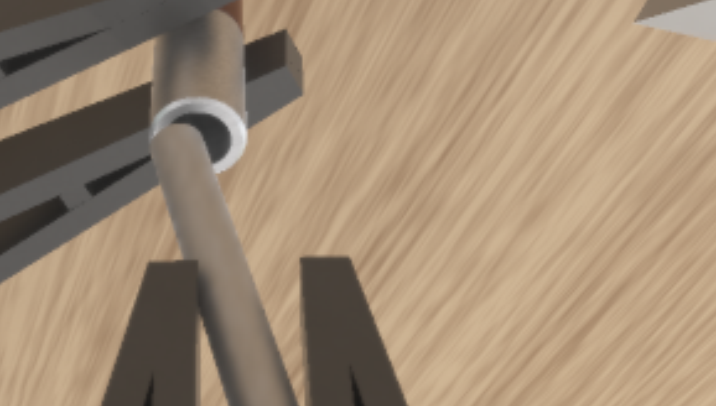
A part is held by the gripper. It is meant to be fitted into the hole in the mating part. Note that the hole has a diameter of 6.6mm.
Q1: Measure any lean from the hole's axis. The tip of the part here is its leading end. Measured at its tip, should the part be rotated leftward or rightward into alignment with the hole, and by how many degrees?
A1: Rightward, 12°

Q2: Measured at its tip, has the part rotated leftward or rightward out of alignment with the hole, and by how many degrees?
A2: Leftward, 12°

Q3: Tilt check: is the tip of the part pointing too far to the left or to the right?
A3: left

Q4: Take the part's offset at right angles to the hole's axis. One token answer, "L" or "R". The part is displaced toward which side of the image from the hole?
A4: L

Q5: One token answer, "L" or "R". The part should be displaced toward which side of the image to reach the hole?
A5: R

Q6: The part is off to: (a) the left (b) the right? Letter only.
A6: a

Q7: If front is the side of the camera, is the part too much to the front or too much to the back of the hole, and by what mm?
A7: Too much to the front, 1.1 mm.

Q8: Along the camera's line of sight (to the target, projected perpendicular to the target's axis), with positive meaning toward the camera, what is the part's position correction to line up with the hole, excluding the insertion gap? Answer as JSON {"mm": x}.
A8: {"mm": -1.1}
